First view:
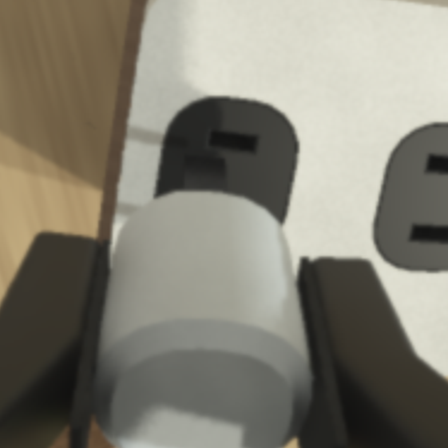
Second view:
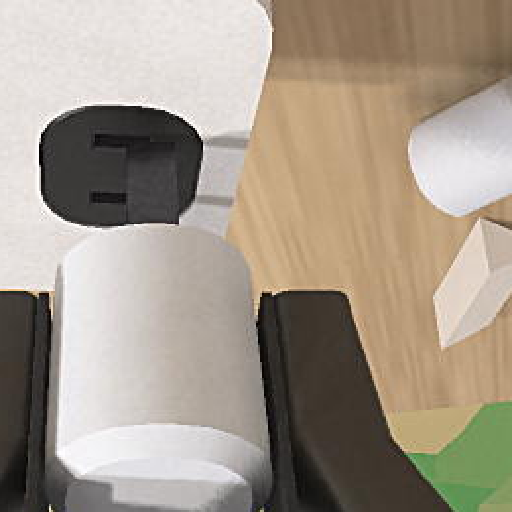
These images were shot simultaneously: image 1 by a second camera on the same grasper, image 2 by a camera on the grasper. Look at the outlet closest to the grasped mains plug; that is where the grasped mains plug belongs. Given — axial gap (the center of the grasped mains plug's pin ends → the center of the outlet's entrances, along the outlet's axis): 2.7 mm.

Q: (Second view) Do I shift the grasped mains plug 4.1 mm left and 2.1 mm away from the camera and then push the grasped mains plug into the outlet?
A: No. Swing the grasped mains plug's rear end 9 deg away from the camera, pivoting on its tip. Twist it 3 deg clockwise, as seen from its rear end. Then make that move, and slide it straight in.
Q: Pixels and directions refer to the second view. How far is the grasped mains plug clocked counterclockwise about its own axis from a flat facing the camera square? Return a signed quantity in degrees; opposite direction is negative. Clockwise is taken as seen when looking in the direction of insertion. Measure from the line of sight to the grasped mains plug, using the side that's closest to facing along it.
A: -2
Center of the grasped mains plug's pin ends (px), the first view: (200, 194)
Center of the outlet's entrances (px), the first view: (226, 178)
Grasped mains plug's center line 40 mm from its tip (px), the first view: (201, 360)
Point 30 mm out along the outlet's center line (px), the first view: (244, 257)
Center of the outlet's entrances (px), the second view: (119, 173)
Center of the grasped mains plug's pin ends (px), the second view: (149, 179)
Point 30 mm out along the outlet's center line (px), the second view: (113, 365)
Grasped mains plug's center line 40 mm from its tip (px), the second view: (156, 429)
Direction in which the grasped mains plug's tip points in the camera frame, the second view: [0.00, -0.78, 0.63]
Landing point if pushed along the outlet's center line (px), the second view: (149, 164)
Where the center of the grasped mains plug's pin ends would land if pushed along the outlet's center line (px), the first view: (199, 188)
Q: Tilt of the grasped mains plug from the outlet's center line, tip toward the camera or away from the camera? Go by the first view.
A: Toward
